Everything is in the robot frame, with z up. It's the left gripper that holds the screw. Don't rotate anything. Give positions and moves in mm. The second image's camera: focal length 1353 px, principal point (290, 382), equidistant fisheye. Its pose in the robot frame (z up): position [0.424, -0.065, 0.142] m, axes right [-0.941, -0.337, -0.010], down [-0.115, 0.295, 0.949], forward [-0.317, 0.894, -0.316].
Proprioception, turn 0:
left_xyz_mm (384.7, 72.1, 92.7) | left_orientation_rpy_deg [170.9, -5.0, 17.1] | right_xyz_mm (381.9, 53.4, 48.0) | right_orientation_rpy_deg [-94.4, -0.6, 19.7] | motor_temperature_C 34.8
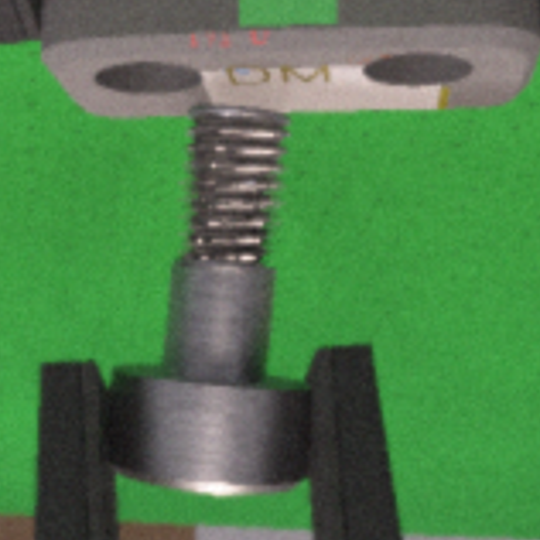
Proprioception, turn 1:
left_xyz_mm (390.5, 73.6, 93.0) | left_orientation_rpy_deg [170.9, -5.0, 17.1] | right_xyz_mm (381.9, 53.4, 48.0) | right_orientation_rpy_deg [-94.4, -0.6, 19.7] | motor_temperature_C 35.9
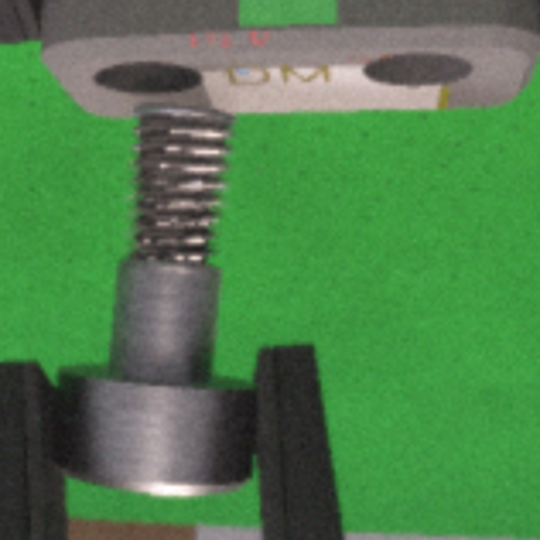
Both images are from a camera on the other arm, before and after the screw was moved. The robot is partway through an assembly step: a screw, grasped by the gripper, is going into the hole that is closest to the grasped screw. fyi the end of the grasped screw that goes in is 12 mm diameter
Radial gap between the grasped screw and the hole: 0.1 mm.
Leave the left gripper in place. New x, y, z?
(390.5, 73.6, 93.0)
